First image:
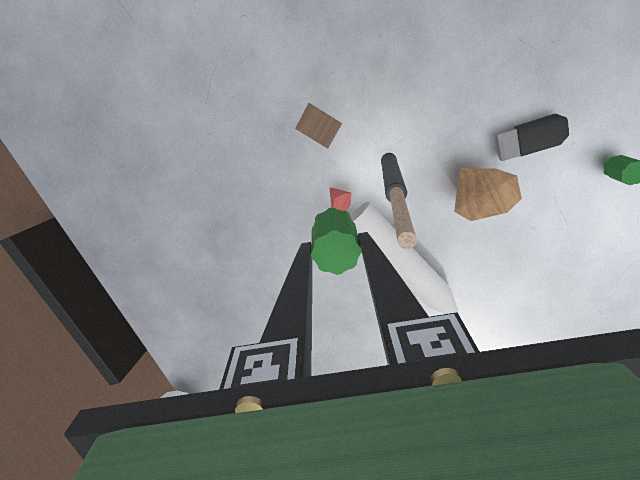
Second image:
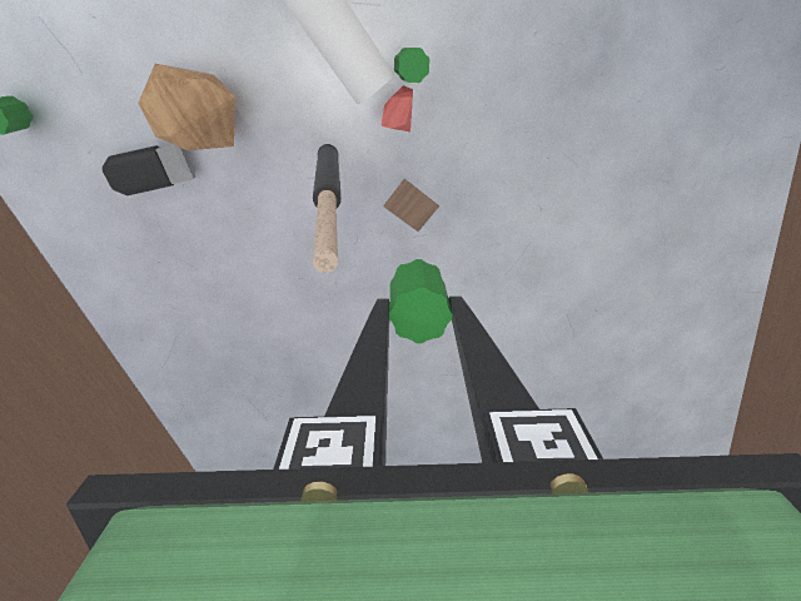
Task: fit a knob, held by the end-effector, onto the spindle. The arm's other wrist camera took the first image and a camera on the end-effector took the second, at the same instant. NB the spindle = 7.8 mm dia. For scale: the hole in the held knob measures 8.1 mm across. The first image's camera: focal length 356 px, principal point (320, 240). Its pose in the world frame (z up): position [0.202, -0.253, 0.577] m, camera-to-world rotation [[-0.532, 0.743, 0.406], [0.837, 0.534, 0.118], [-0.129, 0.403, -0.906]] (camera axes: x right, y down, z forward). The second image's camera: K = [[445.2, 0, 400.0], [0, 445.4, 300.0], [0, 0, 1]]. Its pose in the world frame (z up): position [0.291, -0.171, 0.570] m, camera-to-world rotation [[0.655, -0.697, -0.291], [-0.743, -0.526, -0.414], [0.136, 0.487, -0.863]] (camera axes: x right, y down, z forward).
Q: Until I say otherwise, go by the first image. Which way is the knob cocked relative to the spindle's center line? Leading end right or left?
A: left

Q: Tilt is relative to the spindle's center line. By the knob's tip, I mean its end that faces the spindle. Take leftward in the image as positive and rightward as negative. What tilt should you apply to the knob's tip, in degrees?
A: -8°

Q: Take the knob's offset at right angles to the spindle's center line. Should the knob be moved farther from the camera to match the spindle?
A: Yes

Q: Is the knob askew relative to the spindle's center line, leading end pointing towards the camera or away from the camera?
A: towards

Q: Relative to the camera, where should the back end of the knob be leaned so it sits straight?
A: Toward the camera

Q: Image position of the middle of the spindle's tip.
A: (407, 240)

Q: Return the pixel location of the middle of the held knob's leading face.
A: (333, 227)

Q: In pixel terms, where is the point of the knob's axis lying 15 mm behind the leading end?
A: (335, 243)

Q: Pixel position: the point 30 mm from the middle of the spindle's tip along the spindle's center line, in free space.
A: (415, 276)

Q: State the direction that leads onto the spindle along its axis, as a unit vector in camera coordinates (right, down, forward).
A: [0.13, -0.40, 0.91]

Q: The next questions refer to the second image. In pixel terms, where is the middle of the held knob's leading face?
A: (417, 284)

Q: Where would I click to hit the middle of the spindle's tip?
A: (325, 261)

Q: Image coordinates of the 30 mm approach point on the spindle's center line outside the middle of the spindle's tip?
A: (324, 309)

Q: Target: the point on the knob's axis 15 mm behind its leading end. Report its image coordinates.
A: (419, 304)

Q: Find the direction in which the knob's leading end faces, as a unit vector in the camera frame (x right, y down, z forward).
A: [-0.01, -0.44, 0.90]

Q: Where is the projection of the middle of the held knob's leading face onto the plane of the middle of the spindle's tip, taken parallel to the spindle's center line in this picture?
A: (416, 282)

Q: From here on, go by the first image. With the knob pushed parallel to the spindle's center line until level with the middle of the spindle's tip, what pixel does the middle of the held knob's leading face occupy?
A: (333, 226)
